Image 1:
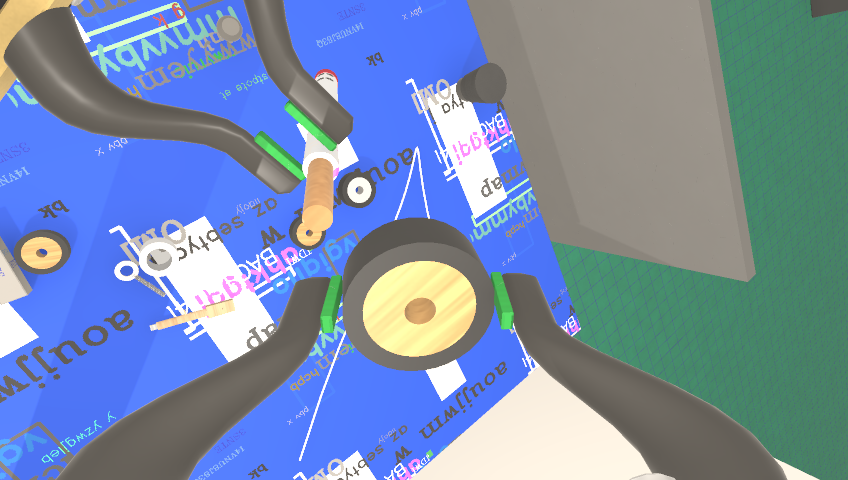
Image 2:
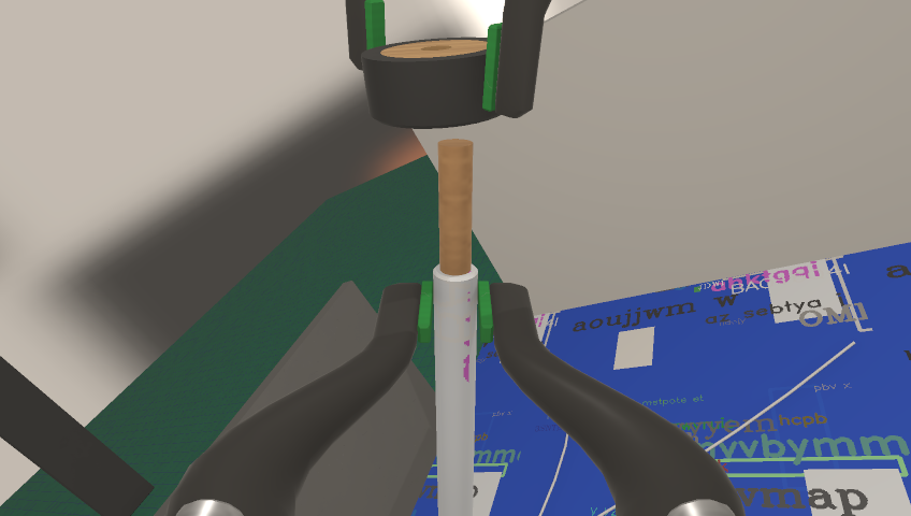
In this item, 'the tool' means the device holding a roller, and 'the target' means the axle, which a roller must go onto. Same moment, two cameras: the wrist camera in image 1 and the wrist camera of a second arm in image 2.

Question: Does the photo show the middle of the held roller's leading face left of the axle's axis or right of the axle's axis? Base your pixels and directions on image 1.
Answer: Right
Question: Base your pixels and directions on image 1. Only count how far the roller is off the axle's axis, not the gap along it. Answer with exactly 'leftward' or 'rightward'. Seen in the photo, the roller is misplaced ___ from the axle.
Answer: rightward
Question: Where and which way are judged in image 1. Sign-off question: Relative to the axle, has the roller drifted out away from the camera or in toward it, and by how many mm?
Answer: Out away from the camera, 17.3 mm
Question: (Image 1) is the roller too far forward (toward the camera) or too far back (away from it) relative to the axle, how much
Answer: too far back, 17.3 mm
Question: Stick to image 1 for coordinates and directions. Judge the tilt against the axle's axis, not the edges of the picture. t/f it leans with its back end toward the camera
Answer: true
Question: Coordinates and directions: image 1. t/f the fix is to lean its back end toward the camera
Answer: false
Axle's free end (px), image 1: x=317, y=218
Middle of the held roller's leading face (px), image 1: x=412, y=279
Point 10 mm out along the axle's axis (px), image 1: x=316, y=244
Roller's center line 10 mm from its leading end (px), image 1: x=418, y=303
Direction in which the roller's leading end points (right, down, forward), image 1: [-0.15, -0.44, 0.89]
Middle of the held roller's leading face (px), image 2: x=440, y=109
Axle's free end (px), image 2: x=455, y=142
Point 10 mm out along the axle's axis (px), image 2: x=455, y=84
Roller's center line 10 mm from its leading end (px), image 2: x=437, y=62
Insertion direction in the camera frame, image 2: [0.00, 0.90, 0.43]
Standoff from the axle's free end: 1.6 mm
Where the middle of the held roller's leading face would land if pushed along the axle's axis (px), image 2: x=441, y=116
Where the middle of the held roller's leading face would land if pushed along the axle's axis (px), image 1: x=411, y=275
